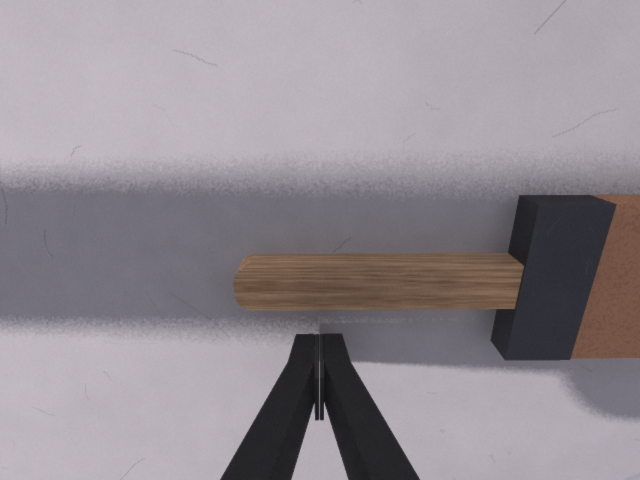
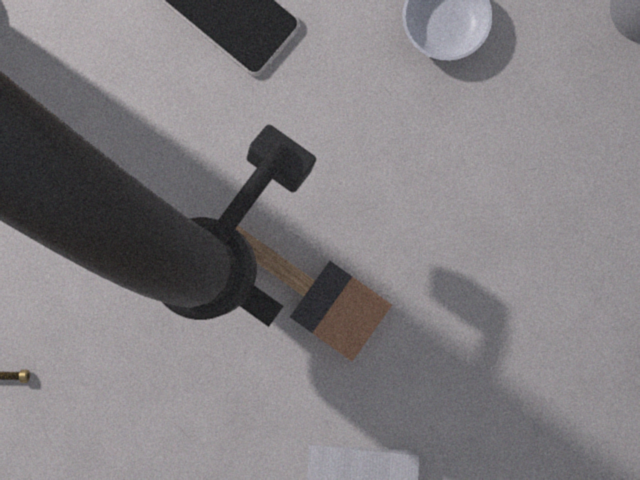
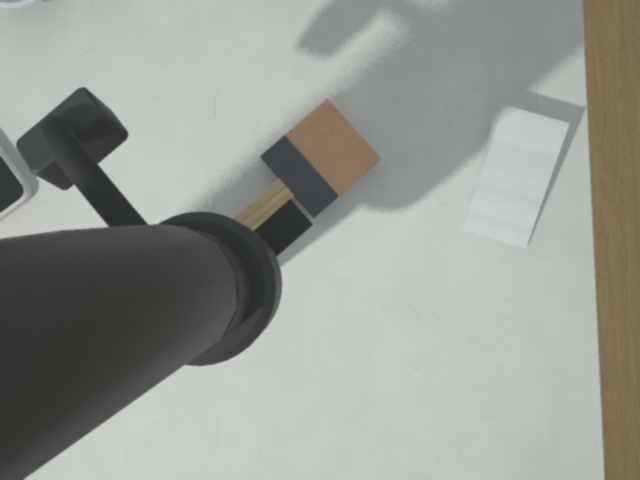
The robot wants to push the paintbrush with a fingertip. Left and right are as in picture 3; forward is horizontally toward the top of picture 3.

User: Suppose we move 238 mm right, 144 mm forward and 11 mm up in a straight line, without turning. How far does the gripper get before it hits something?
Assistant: About 213 mm
